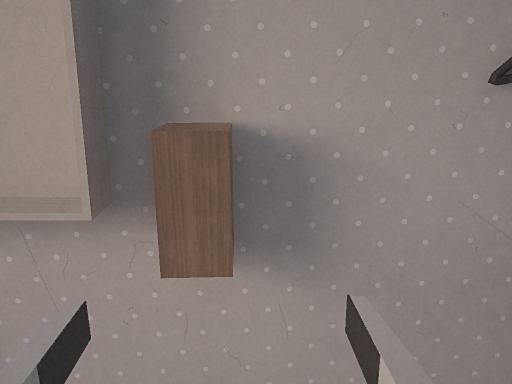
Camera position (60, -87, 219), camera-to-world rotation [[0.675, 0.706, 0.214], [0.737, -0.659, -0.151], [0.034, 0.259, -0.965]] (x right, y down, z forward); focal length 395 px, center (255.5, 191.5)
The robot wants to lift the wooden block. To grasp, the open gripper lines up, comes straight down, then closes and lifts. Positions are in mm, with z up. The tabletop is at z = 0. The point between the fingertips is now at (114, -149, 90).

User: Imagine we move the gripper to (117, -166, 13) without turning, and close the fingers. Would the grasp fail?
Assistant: No

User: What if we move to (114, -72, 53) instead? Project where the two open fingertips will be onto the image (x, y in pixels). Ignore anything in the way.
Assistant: (243, 159) and (460, 156)

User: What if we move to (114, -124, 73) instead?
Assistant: (147, 256) and (381, 251)

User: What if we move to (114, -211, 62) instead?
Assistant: (21, 366) and (227, 360)

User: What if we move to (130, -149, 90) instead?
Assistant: (122, 347) and (372, 340)

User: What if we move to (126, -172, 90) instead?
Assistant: (71, 378) and (318, 370)

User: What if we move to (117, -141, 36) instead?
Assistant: (144, 252) and (333, 247)
